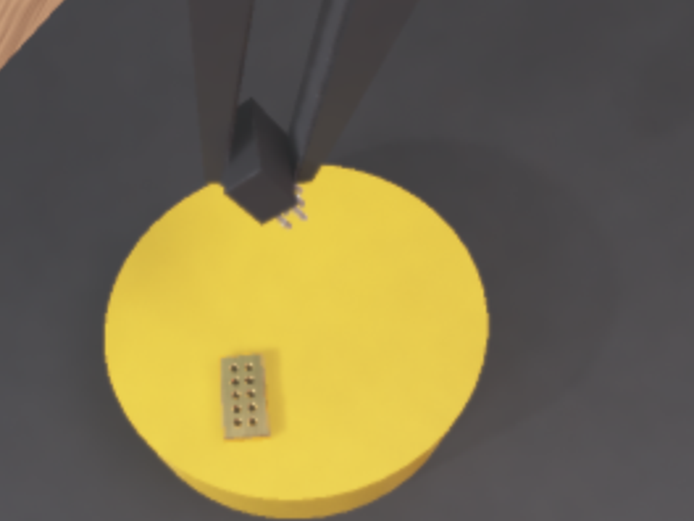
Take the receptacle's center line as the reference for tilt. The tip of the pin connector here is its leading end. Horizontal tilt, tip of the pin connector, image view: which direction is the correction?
Left
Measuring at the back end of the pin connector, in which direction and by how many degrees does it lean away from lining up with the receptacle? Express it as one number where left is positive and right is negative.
+29.7°
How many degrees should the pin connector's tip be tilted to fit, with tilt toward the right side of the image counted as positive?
-29.7°
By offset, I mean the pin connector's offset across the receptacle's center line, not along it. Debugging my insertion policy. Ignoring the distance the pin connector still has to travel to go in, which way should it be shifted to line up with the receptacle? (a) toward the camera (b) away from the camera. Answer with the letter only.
a
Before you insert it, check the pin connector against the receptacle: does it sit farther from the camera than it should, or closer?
Farther
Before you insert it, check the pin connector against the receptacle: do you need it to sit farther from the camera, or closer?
Closer
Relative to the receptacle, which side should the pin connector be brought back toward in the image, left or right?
Left
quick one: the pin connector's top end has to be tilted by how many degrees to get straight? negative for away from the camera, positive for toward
+5.5°
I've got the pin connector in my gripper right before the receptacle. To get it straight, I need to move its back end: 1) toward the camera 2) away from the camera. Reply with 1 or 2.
1
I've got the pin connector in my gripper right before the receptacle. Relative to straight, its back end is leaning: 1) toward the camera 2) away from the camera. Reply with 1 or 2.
2
